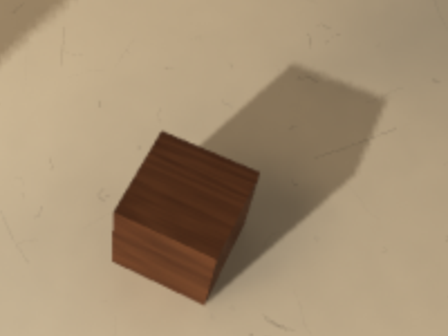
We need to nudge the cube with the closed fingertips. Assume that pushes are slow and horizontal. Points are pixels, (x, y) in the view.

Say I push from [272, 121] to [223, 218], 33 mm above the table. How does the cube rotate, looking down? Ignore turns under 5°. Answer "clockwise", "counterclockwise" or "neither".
clockwise
